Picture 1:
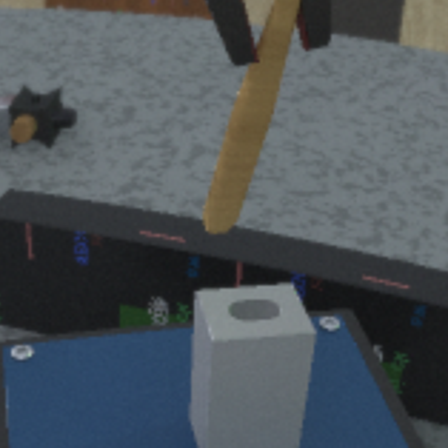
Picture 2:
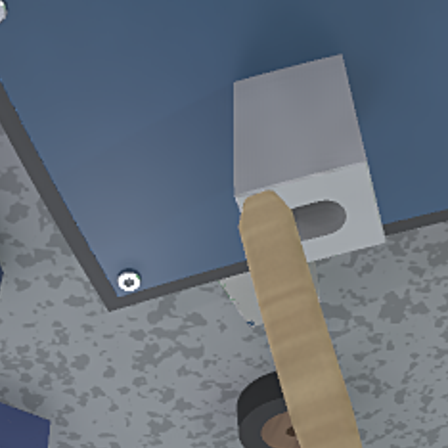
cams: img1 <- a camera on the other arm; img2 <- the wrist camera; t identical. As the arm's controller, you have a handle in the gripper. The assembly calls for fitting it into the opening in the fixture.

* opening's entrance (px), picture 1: (254, 309)
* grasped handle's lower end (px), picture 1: (216, 228)
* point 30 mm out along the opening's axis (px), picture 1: (265, 189)
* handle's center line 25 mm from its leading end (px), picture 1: (241, 149)
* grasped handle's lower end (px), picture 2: (259, 198)
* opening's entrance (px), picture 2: (313, 220)
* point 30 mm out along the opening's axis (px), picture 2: (333, 350)
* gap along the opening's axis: 11.5 mm
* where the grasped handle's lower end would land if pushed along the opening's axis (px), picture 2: (257, 154)
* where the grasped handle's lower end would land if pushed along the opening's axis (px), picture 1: (214, 271)

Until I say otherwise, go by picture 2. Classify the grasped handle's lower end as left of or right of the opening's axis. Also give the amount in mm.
8.2 mm left

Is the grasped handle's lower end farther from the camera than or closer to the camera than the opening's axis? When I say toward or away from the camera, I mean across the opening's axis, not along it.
closer

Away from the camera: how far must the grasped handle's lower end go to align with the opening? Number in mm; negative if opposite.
15.1

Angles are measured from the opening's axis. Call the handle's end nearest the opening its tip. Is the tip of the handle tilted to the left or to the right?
The tip is tilted to the left.

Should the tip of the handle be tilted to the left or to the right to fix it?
The tip should be tilted to the right.

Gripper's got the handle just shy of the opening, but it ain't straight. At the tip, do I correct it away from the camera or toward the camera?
Away

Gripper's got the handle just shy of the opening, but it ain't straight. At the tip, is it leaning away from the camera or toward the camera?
Toward

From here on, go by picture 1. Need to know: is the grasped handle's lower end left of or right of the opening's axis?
left

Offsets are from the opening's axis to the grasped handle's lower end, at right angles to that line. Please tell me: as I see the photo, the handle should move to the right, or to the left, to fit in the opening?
To the right

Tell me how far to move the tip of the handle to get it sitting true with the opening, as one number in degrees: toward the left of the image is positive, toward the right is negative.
-10°
